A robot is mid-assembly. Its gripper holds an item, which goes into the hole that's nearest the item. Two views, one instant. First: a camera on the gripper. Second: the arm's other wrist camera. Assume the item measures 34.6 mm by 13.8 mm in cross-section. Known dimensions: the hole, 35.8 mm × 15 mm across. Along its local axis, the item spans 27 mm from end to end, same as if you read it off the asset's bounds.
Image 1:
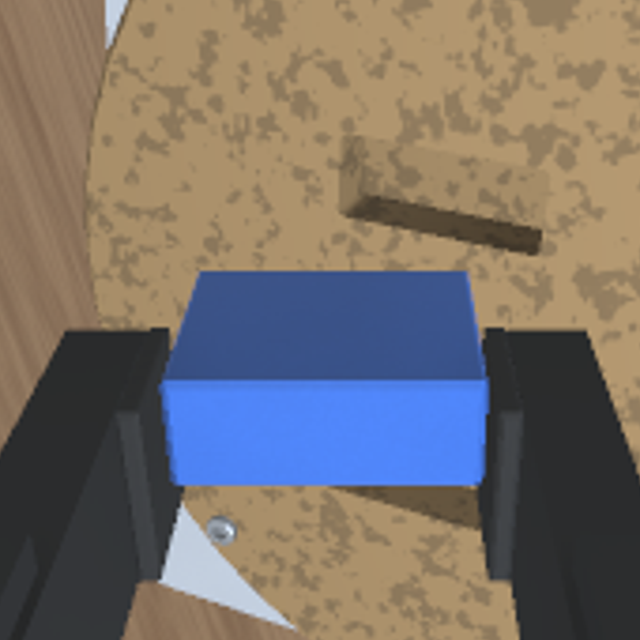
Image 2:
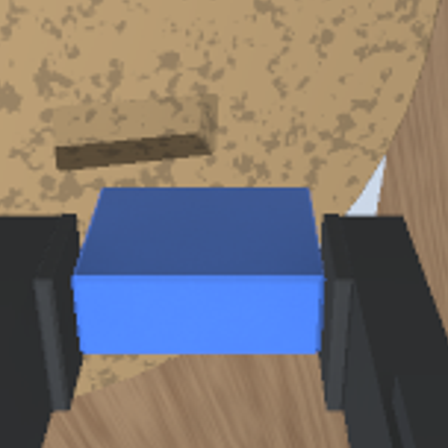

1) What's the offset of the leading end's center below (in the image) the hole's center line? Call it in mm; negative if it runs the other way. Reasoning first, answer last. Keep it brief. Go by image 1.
Leading end at [334, 315], hole at [439, 194]
Gap along the axis ≈ 42.4 mm
Pushed straight in, it lands at [434, 207]
Its miss has a component of 13.5 px toward the bottom of the picture
Scale that way ≈ 5.68 px/mm
Offset = 13.5 / 5.68 = 2.4 mm
Final answer: 2.4
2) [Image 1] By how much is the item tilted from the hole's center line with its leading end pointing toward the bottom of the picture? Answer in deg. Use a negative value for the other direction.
-2
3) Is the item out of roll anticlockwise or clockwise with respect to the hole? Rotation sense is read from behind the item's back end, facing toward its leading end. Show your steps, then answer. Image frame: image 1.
Across its leading end, its midline runs from [208, 315] to [460, 315]
Matched to the hole, that would run from [208, 308] to [459, 321]
So it's rolled about 3° anticlockwise
Final answer: Anticlockwise
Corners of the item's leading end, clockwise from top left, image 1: [204, 273], [462, 273], [458, 355], [212, 355]
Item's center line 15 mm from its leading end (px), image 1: [329, 376]
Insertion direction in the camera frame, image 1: [0.36, -0.41, 0.84]
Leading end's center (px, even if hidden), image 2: [206, 220]
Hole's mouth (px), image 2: [138, 131]
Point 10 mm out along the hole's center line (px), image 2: [151, 151]
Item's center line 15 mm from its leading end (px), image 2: [202, 269]
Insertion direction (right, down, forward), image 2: [-0.36, -0.47, 0.80]
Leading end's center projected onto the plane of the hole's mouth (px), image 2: [141, 121]
